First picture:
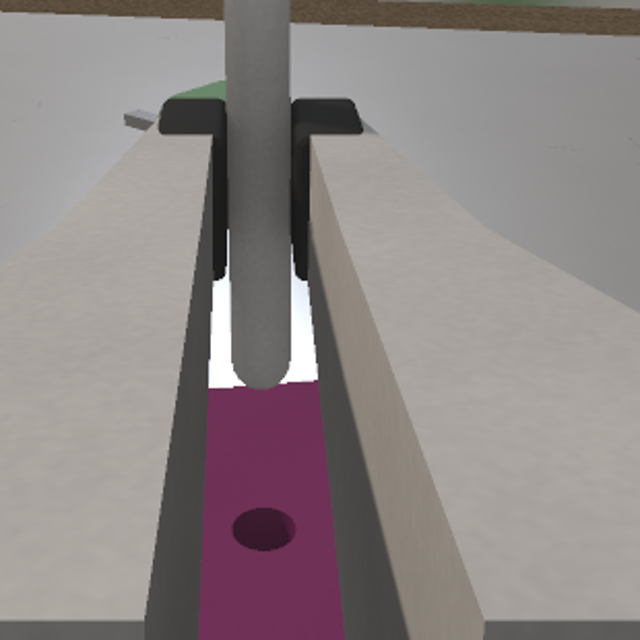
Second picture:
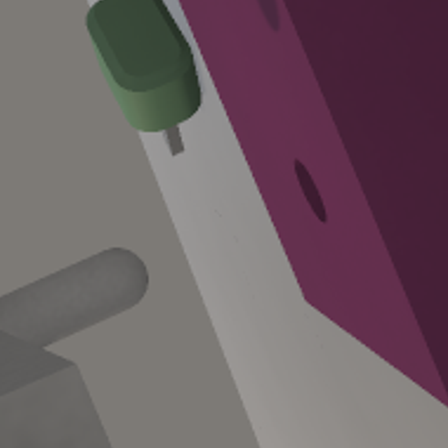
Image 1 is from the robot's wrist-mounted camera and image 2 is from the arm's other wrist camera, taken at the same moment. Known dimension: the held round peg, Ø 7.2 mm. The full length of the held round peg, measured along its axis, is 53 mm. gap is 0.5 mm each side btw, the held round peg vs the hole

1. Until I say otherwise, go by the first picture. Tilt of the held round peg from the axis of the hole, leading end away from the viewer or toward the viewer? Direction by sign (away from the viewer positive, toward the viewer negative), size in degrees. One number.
0
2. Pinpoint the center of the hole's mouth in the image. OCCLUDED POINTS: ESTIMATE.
(263, 528)
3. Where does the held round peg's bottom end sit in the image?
(261, 384)
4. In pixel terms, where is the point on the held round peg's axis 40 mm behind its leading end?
(257, 67)
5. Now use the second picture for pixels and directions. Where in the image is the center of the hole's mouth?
(310, 190)
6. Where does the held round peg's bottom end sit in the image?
(145, 266)
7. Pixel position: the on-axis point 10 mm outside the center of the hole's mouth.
(232, 225)
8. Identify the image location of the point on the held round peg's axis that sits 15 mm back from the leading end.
(24, 320)
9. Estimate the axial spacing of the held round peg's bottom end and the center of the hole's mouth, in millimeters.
21.2 mm
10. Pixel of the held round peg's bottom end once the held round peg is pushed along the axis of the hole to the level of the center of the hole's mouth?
(311, 192)
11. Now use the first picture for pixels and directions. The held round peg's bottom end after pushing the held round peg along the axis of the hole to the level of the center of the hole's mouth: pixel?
(263, 530)
